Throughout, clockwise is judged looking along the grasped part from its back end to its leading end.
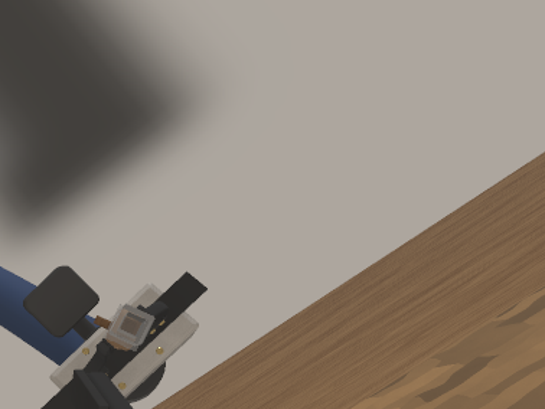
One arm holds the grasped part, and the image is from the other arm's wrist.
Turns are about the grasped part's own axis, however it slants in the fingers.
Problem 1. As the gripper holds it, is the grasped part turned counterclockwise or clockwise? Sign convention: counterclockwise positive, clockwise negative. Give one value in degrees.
-19

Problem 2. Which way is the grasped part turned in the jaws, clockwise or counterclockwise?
clockwise
